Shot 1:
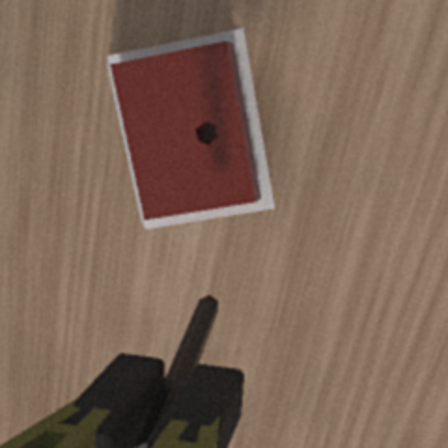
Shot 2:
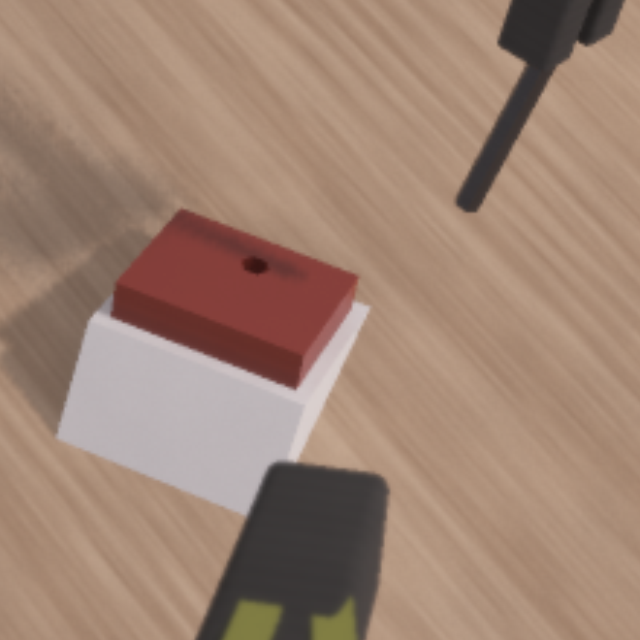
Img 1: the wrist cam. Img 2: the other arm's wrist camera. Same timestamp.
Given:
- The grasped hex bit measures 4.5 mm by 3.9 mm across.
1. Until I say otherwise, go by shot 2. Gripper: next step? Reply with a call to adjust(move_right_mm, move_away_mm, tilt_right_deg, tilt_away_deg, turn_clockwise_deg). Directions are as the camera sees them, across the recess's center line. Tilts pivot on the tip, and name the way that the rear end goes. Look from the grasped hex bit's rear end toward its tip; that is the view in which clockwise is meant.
adjust(-32.4, 7.2, -11, 1, -16)
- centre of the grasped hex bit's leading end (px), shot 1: (209,304)
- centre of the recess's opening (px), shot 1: (206,133)
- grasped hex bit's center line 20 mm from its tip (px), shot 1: (191,349)
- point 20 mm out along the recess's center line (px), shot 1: (183,136)
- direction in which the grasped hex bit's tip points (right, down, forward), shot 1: [0.08, -0.46, 0.88]
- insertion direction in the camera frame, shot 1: [0.14, -0.29, 0.95]
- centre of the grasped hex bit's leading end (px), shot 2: (465,205)
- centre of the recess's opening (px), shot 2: (255,265)
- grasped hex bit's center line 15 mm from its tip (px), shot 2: (504,134)
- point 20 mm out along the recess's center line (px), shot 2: (273,170)
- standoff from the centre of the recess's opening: 26.6 mm
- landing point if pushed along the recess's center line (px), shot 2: (430,332)
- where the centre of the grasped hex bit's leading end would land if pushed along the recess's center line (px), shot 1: (235,277)
